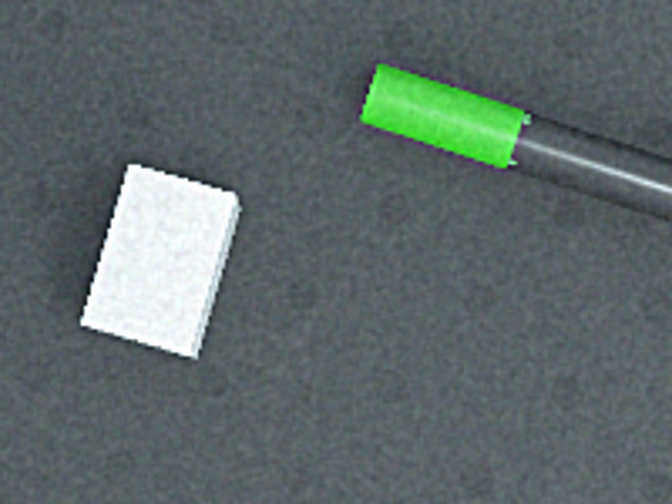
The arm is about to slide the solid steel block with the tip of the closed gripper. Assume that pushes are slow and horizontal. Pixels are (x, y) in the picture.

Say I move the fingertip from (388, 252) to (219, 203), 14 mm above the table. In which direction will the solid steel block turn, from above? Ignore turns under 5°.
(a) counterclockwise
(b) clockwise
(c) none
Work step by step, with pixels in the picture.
In the picture, it goes mostly left.
The center of mass is at (163, 264).
The push's line passes above the center of mass.
Pushing left, above the center of mass, turns it counterclockwise.
Answer: a
